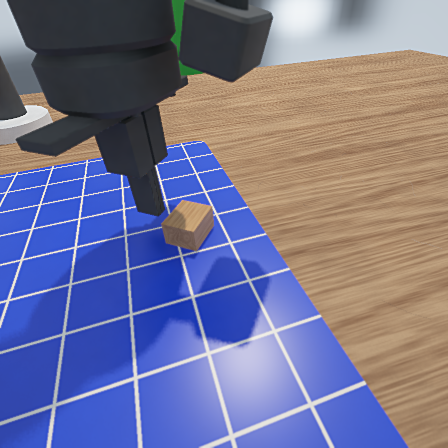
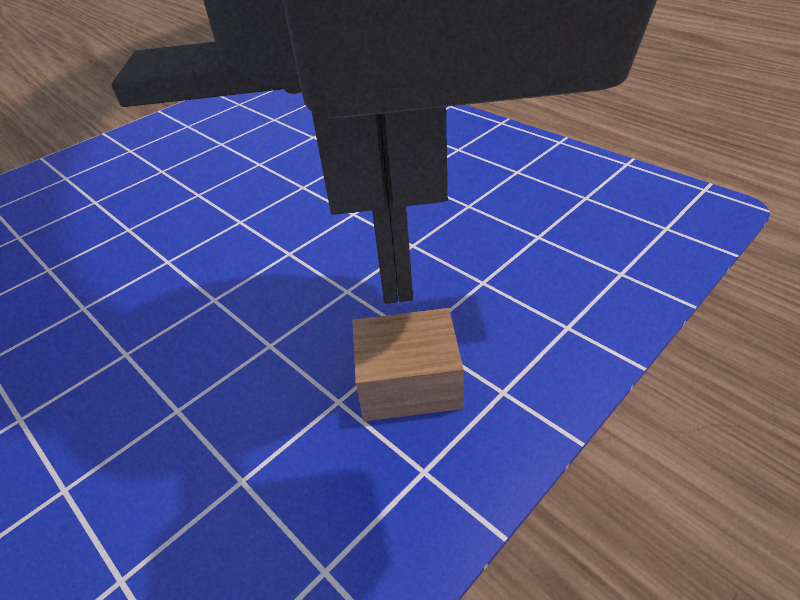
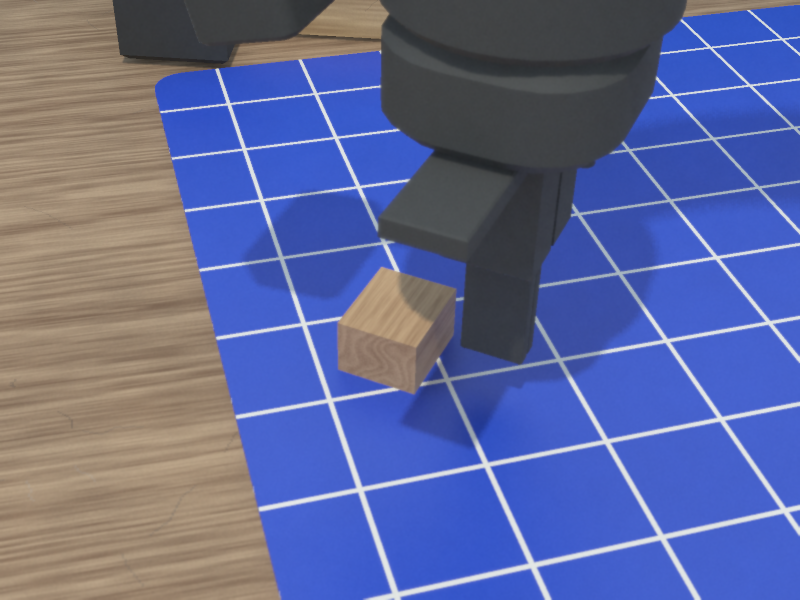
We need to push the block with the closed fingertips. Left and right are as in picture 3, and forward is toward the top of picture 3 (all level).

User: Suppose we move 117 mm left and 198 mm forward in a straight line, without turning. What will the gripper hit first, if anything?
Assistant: The block
